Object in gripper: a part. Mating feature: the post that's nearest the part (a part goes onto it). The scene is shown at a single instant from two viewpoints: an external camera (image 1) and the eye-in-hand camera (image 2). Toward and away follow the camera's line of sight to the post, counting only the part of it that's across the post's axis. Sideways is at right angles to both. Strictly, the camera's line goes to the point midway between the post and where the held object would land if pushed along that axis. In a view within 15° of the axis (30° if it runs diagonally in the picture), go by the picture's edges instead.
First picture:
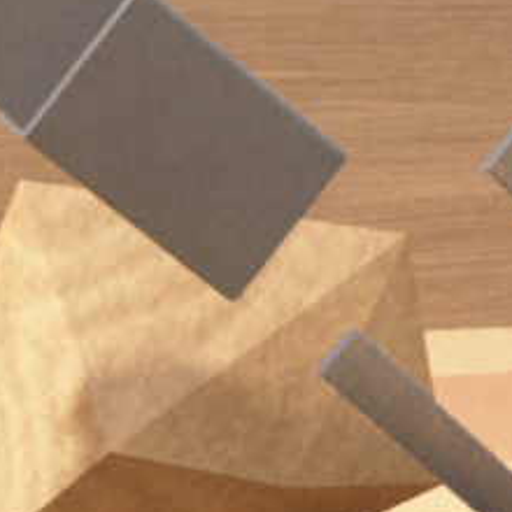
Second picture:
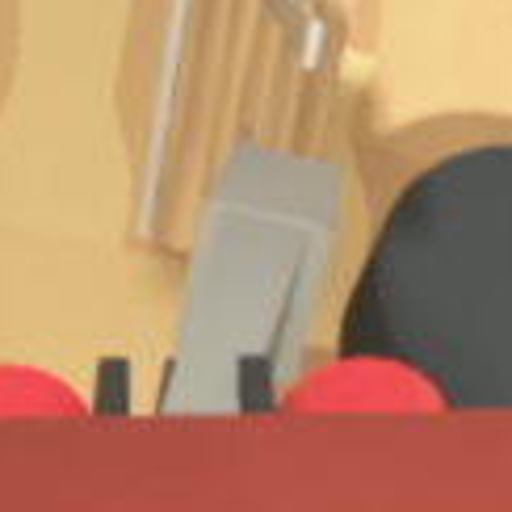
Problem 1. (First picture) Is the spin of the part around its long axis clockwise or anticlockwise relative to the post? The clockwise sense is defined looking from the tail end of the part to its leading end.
clockwise
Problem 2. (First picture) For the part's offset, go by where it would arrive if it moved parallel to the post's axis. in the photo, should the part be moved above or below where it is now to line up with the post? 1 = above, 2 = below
2
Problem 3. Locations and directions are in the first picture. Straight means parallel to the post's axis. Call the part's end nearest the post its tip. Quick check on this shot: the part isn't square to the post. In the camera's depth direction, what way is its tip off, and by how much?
Toward the camera, 10°
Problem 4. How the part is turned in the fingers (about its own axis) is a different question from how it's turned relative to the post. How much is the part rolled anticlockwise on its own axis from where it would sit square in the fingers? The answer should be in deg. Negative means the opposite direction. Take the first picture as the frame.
-12
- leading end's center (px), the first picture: [273, 217]
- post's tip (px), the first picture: [335, 351]
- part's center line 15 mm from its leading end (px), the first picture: [148, 117]
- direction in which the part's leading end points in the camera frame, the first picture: [0.71, 0.54, 0.44]
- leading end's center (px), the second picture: [273, 224]
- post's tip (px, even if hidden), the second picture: [274, 240]
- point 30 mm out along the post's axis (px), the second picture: [299, 321]
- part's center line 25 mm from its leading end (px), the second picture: [248, 294]
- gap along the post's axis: 12.8 mm
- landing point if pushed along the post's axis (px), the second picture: [264, 196]
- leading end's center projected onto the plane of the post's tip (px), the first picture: [361, 298]
